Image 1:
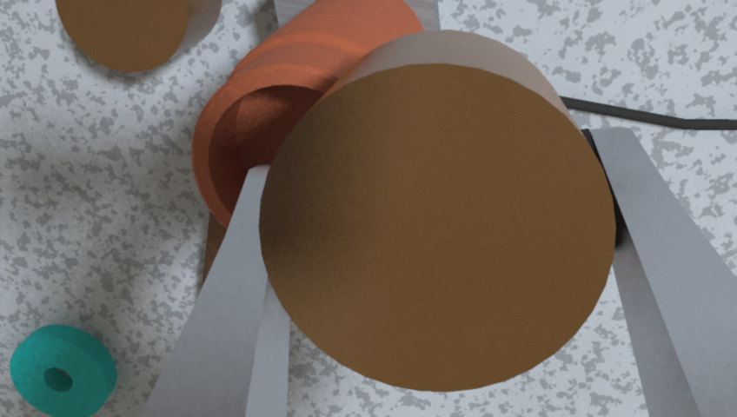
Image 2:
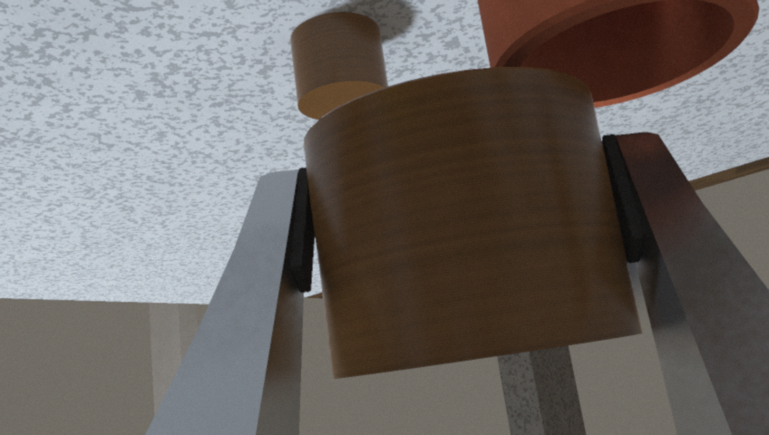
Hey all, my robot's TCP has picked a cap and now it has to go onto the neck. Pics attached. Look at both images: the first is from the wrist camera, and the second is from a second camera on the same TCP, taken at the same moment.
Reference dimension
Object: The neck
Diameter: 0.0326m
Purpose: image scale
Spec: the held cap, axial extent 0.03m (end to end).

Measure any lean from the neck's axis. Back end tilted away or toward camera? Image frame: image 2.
away
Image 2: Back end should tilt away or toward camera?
toward
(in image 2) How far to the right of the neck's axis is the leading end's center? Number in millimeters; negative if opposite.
-23.1
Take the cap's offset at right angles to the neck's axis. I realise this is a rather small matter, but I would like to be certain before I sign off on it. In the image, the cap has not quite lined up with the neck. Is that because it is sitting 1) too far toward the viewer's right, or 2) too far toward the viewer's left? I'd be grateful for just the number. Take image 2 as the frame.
2
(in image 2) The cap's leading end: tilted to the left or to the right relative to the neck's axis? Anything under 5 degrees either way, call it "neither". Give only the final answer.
neither
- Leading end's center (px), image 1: x=440, y=161
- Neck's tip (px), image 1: x=291, y=169
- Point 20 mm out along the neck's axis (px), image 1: x=258, y=224
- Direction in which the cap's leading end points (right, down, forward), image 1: [0.13, -0.35, 0.93]
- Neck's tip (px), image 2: x=620, y=58
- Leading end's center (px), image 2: x=445, y=125
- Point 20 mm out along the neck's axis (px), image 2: x=657, y=208
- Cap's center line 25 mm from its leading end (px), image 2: x=478, y=318
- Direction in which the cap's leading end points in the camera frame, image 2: [-0.14, -0.97, 0.20]
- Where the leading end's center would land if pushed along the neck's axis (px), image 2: x=440, y=94
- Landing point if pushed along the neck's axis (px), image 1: x=441, y=150
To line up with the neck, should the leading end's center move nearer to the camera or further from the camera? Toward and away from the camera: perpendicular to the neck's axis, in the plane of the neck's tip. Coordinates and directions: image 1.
Further
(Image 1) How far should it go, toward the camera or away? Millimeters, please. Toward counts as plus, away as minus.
-11.0 mm
